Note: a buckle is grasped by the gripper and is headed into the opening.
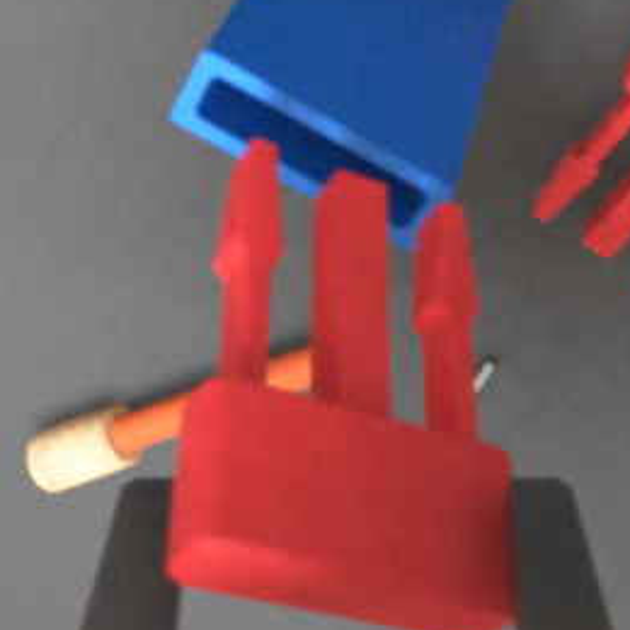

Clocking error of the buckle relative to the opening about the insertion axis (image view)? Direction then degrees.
CW 2 deg
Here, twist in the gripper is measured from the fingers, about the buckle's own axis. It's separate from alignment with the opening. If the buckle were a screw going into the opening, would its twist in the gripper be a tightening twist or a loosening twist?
It would be a tightening twist of 27 degrees.
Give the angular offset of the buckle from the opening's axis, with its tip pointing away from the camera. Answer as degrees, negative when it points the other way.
-12
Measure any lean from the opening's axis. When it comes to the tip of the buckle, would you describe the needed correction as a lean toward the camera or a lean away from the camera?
Away
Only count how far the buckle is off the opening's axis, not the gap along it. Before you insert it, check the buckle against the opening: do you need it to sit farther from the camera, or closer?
Farther
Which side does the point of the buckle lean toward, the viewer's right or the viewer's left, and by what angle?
The viewer's left, 17°
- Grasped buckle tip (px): (349, 190)
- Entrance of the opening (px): (311, 154)
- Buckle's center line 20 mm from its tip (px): (349, 344)
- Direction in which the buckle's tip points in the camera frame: [0.00, -0.79, 0.62]
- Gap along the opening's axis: 10.7 mm
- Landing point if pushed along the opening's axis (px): (369, 139)
